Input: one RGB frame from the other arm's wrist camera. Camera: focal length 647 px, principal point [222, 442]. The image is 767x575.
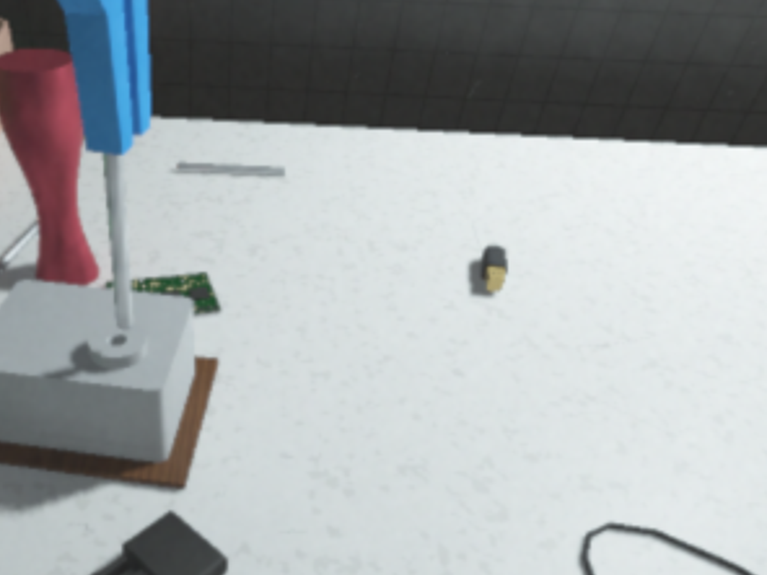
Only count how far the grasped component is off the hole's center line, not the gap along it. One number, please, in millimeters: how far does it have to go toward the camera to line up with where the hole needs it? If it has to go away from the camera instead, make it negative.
-4.3 mm
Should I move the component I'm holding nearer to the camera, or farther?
I should move it farther.
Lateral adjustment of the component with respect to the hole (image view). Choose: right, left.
Left
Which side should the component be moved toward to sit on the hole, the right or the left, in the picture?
left
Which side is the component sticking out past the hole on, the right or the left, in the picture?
right
